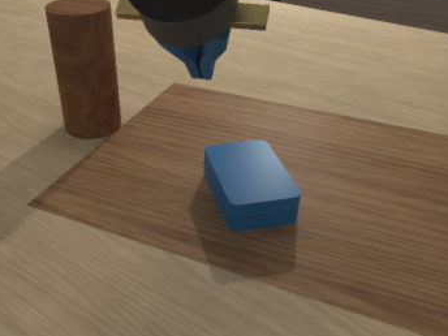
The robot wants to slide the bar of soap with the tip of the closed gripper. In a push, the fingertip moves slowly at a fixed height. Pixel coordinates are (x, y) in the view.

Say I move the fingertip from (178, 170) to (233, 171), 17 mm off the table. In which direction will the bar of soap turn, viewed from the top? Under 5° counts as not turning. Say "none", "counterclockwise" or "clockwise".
clockwise
